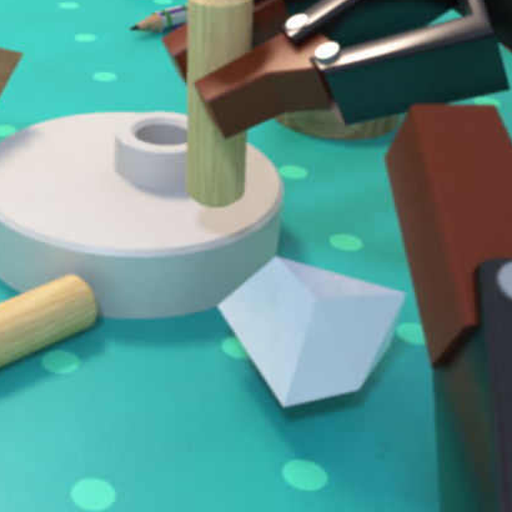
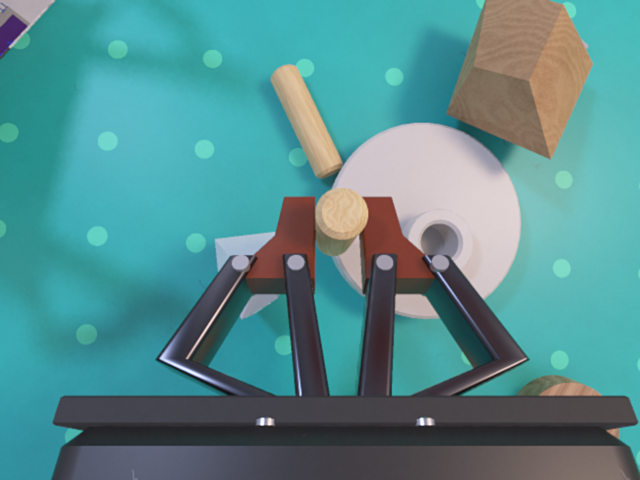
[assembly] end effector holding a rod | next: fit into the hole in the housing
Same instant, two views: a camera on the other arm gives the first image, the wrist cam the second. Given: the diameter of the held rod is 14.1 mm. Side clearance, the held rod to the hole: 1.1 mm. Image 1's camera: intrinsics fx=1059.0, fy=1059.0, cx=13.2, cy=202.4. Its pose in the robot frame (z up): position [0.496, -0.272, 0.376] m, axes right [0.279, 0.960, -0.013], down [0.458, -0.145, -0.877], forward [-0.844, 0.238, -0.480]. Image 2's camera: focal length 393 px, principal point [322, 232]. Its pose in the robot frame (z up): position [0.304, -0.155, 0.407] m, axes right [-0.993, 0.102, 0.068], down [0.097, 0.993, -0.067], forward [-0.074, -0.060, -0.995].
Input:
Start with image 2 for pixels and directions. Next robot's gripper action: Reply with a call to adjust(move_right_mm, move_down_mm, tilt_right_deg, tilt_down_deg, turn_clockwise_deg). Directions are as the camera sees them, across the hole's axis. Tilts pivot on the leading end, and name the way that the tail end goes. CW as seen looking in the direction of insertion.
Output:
adjust(44.9, 1.1, 3, 4, 0)
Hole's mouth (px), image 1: [163, 131]
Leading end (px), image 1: [215, 195]
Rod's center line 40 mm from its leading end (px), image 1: [219, 46]
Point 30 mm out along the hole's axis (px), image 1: [170, 30]
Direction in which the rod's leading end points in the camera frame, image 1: [0.08, 0.84, 0.53]
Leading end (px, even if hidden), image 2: [333, 239]
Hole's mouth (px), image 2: [440, 242]
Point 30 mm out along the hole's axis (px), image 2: [473, 238]
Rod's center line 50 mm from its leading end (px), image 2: [341, 215]
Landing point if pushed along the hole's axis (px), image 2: [332, 239]
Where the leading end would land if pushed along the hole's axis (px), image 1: [214, 206]
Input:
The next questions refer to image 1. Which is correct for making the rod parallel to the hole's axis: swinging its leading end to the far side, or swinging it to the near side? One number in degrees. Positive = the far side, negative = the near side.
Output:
-4.4
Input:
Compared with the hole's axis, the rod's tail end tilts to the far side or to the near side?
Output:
Near side
